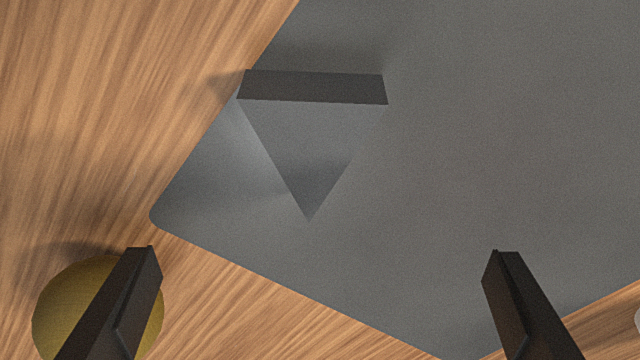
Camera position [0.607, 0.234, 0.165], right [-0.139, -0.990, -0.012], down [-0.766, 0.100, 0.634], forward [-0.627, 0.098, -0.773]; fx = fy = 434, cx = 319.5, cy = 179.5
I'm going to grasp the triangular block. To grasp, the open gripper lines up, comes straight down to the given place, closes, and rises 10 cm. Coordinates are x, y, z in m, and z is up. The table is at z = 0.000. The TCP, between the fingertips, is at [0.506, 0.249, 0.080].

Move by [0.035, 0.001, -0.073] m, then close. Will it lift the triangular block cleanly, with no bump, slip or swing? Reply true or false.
false
